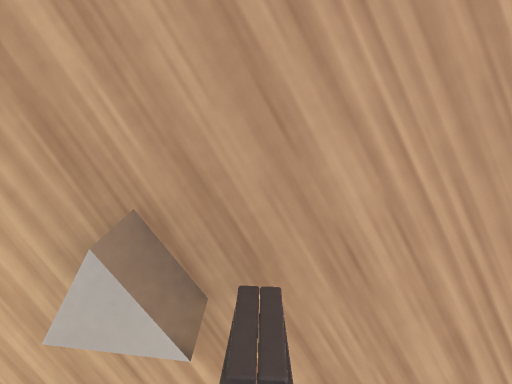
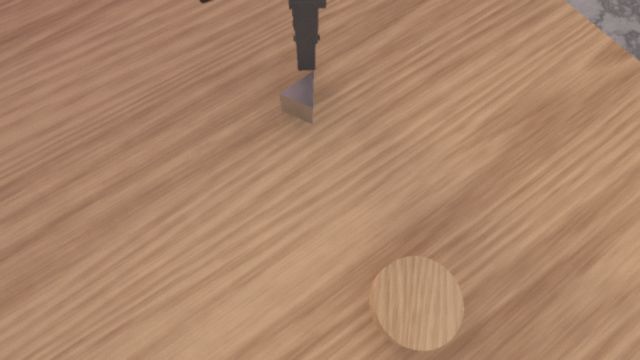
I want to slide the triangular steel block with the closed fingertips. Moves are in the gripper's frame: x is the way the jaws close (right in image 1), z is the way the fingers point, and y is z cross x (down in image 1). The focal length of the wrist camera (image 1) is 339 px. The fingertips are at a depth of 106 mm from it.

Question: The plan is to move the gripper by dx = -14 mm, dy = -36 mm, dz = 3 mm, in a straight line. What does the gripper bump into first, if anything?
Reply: Nothing

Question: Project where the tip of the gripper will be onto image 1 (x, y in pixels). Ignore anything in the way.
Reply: (212, 195)

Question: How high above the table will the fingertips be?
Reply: 11 mm

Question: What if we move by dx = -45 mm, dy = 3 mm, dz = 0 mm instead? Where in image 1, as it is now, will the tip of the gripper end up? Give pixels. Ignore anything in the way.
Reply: (118, 312)
